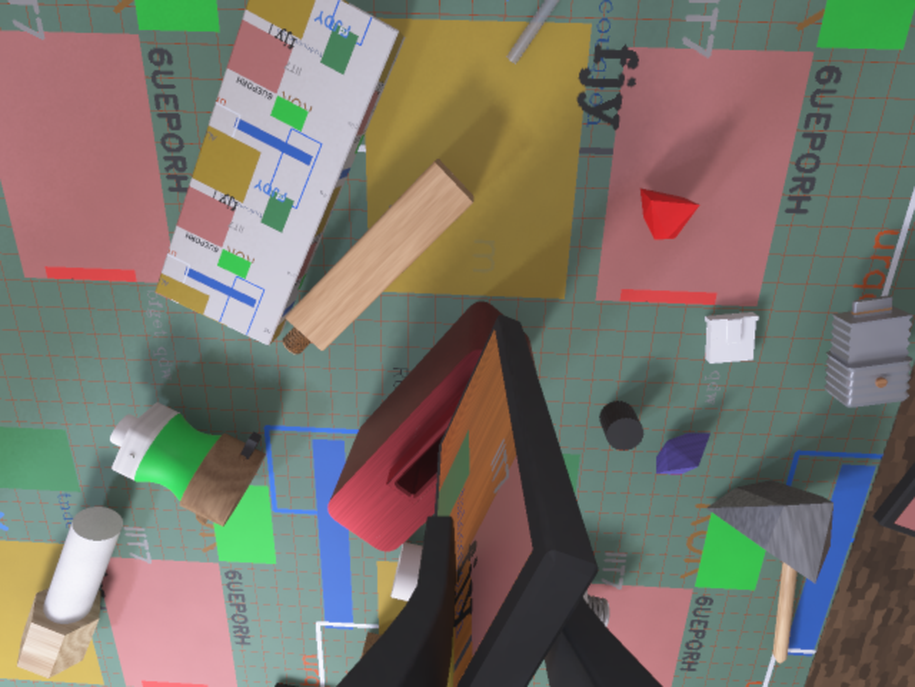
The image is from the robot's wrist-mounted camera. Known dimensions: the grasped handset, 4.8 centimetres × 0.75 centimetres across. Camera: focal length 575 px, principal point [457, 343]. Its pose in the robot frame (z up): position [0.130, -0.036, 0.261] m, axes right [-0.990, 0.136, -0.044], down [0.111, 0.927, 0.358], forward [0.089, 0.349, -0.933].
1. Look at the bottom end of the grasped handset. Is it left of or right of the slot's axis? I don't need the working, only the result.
right

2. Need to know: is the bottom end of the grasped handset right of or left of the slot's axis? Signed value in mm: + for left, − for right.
-8.2

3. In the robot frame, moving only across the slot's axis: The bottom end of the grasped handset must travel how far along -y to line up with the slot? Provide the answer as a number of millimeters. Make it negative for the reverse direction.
-26.7

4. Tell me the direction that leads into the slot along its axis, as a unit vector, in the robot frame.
[0.00, 0.00, -1.00]

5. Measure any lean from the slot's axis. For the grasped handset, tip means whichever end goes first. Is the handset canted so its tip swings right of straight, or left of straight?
Left

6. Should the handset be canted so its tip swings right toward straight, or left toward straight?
Right

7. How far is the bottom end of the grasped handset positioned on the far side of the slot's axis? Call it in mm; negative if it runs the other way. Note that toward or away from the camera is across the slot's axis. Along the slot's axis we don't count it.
-28.8

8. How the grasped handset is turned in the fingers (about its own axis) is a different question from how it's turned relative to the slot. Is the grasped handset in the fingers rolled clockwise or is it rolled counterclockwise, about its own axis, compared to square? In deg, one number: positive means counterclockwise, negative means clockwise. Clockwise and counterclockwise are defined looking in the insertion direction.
-25

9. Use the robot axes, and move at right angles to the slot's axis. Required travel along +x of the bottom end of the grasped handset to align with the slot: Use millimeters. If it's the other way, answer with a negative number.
13.7

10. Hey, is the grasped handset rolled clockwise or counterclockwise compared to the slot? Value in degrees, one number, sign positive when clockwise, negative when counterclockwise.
-18

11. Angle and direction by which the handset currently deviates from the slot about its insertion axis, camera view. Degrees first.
18° counterclockwise

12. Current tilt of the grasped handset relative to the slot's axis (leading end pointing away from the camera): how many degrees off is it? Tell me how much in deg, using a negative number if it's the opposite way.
1

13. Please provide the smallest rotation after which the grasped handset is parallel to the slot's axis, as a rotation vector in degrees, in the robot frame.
[-1, 2, 0]

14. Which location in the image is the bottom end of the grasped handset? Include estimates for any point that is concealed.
[478, 386]

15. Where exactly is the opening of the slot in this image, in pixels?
[448, 446]

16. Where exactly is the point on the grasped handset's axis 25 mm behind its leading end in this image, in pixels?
[481, 425]

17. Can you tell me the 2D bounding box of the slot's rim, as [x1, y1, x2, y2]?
[395, 391, 505, 497]

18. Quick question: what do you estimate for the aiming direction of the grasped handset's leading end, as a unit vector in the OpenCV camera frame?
[0.01, -0.34, 0.94]

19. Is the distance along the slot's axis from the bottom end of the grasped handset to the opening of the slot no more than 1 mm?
no

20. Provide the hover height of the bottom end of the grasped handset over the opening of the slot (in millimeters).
11.6

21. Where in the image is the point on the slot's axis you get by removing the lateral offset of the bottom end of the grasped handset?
[446, 465]

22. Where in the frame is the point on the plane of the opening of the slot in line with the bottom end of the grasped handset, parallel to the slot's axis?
[478, 371]

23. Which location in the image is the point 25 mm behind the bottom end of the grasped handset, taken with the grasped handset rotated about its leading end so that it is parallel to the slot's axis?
[477, 426]

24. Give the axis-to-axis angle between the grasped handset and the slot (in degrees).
2
